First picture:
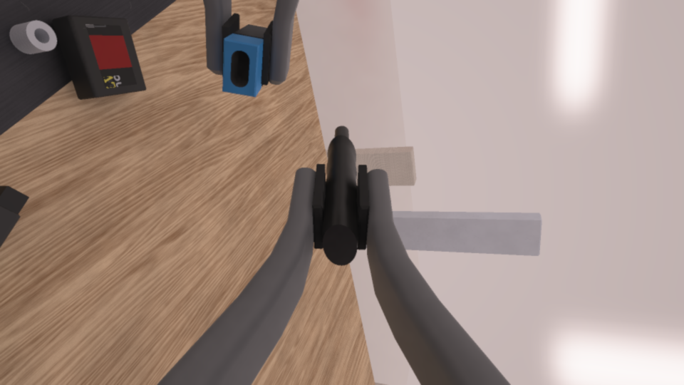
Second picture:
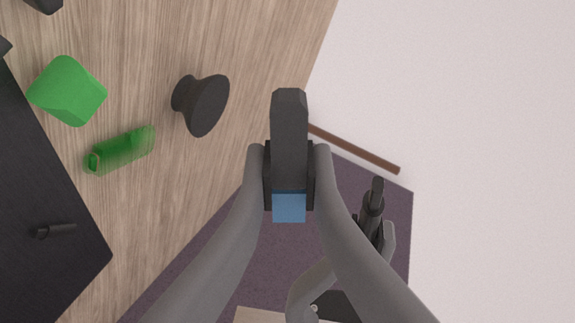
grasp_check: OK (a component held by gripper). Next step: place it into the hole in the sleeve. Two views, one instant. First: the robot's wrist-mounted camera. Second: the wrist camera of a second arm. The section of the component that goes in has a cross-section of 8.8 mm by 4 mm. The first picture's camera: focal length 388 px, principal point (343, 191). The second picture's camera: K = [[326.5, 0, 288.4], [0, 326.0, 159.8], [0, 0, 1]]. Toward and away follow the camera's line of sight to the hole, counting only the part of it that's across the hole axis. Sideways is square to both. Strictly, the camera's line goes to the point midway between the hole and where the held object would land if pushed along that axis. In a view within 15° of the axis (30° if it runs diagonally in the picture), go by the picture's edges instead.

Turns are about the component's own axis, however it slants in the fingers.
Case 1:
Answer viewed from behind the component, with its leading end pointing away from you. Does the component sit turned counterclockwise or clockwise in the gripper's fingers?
Counterclockwise
